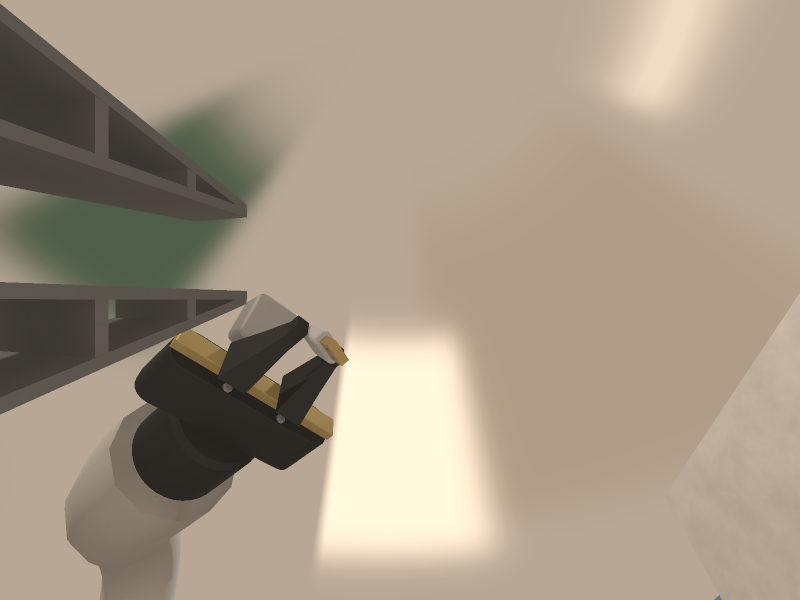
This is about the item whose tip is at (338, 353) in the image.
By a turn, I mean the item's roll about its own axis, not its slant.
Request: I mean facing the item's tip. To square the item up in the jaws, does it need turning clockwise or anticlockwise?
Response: Anticlockwise
